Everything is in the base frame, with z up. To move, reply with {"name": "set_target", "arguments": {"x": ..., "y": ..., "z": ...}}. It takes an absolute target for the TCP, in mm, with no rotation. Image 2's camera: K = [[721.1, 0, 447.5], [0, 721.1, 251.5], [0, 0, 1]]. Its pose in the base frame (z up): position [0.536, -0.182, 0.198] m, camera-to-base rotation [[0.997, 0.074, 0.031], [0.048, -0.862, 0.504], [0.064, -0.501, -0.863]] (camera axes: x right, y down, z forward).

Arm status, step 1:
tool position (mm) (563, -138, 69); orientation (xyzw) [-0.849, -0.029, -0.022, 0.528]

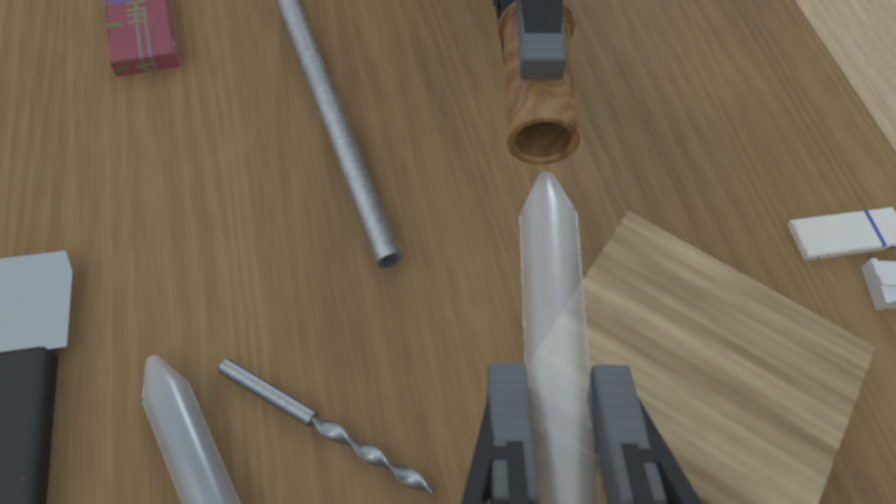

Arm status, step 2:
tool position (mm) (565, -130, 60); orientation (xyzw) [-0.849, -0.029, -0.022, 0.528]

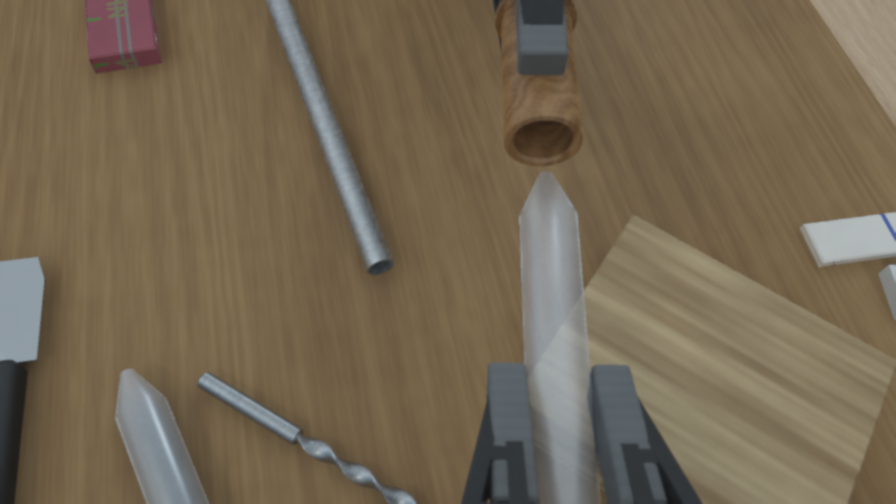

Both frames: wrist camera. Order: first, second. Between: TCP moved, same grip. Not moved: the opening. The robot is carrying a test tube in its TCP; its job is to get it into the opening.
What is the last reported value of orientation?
[-0.849, -0.029, -0.022, 0.528]
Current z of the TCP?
60
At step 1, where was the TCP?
(563, -138, 69)
